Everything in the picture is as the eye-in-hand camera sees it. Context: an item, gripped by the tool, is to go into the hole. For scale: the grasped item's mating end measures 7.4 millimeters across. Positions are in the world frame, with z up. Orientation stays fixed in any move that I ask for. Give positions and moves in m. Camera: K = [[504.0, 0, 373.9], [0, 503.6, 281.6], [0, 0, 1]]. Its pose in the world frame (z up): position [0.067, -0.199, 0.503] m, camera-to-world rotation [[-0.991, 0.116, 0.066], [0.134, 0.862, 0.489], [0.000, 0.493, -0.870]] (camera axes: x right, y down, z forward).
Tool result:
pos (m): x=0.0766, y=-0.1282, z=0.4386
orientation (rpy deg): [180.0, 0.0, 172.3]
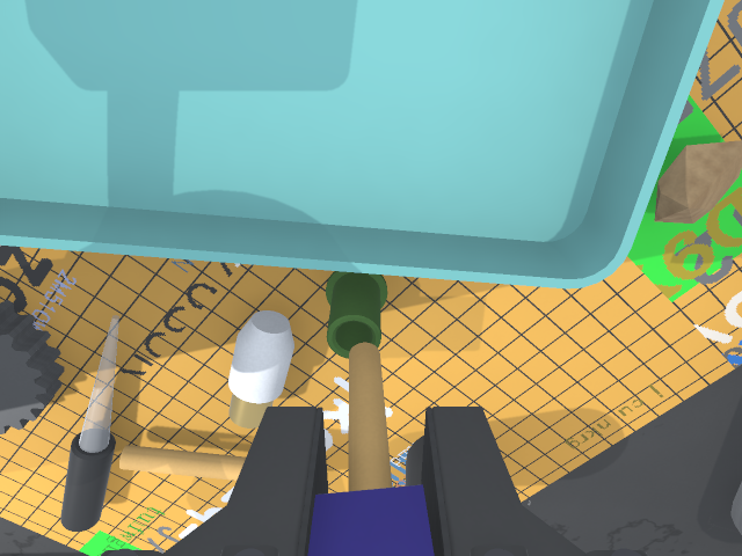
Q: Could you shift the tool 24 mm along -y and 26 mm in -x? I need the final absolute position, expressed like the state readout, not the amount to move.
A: x=0.0506, y=-0.1522, z=0.4386
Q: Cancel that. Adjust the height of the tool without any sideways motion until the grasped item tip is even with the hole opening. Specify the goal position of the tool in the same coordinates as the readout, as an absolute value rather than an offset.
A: x=0.0766, y=-0.1282, z=0.4354
